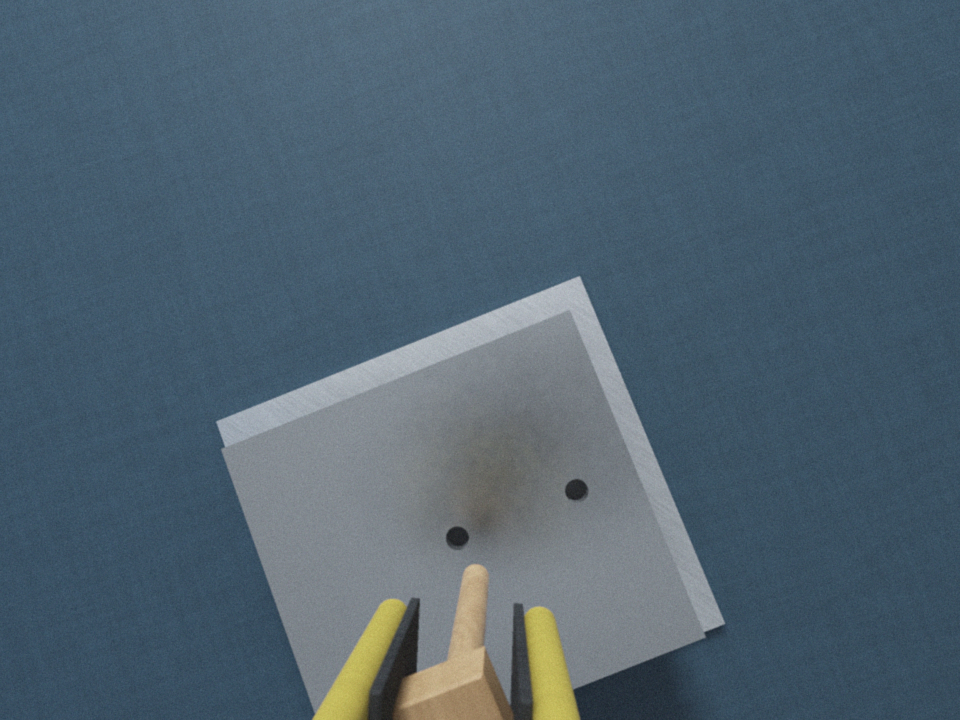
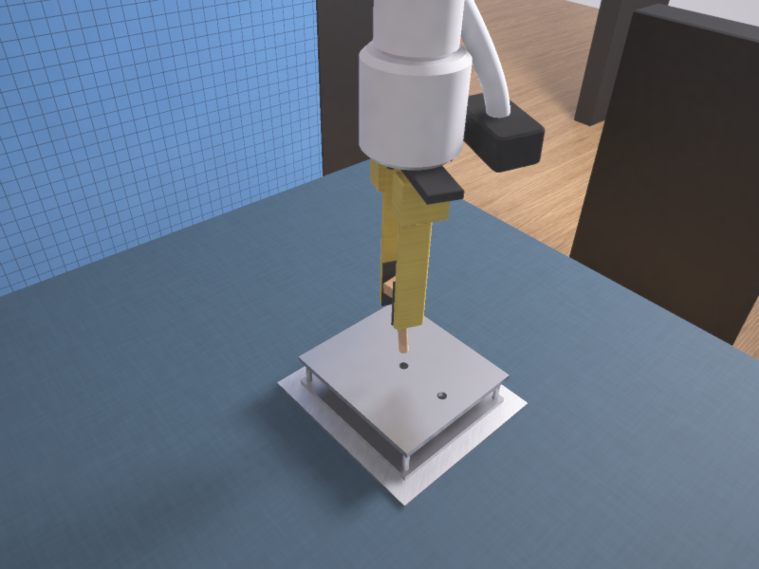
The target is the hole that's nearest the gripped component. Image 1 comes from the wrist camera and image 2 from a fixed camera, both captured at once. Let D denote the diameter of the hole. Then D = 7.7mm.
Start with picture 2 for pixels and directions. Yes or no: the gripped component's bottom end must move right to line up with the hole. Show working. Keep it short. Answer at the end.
Leading end at (403, 349), hole at (403, 365)
Gap along the axis ≈ 26.1 mm
Pushed straight in, it lands at (402, 373)
Its miss has a component of 1.2 px left
Scale that way ≈ 1.24 px/mm
Offset = 1.2 / 1.24 = 1.0 mm
Final answer: Yes

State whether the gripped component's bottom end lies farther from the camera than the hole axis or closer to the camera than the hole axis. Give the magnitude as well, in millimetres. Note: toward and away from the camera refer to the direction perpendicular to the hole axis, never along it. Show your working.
Picture 2: leading end at (403, 349), hole at (403, 365)
Picture 1: leading end at (475, 577), hole at (457, 538)
Let g be the gap along the axis, d the offset away from picture 2's camera, and s the offset to the right in picture 2
s ≈ -1.0 mm
In picture 2 it looks 12.1 mm out along the axis: 0.7 g + 0.71 d = 12.1
In picture 1 it looks 8.4 mm across the axis (right is positive): -0.99 d + 0.13 s = 8.4
Solving: g = 26.0 mm, d = -8.6 mm
Final answer: 8.6 mm closer

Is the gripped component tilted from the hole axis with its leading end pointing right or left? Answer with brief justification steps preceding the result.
Leading end at (403, 349)
10 mm back along its center line: (403, 340)
If it were straight, that would be at (404, 340)
The difference has a component of 1.0 px left
At about 1.31 px/mm, that's 1.0 / 1.31 = 0.8 mm
Its back end leans asin(0.8 / 10) = 5° that way, so its leading end points right
Final answer: Right

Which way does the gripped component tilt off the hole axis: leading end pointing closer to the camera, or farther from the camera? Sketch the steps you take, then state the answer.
Leading end at (403, 349)
10 mm back along its center line: (403, 340)
If it were straight, that would be at (404, 340)
The difference has a component of 0.3 px closer to the camera
At about 0.9 px/mm, that's 0.3 / 0.9 = 0.3 mm
Its back end leans asin(0.3 / 10) = 2° that way, so its leading end points farther from the camera
Final answer: Farther
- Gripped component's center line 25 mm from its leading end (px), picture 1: (470, 619)
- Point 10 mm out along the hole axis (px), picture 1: (454, 546)
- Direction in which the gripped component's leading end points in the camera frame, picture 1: [0.04, -0.01, 1.00]
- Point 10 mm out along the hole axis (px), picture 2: (404, 356)
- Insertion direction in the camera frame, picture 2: [-0.02, 0.79, 0.62]
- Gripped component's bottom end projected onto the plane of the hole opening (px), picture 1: (479, 552)

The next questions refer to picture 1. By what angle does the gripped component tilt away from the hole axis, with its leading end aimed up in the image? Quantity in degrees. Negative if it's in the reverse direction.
5

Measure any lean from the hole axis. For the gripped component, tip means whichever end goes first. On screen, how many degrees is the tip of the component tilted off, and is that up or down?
5°, up
